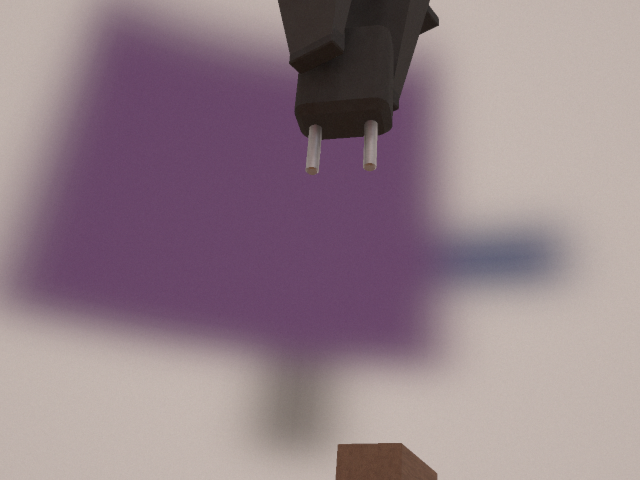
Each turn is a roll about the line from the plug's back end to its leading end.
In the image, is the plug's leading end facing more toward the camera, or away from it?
Toward
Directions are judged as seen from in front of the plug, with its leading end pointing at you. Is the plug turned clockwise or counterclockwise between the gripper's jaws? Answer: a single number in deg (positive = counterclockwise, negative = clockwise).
-25.5
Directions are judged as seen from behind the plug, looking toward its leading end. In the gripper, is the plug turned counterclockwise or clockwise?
Counterclockwise
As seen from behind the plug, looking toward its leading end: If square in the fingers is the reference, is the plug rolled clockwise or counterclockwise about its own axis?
Counterclockwise
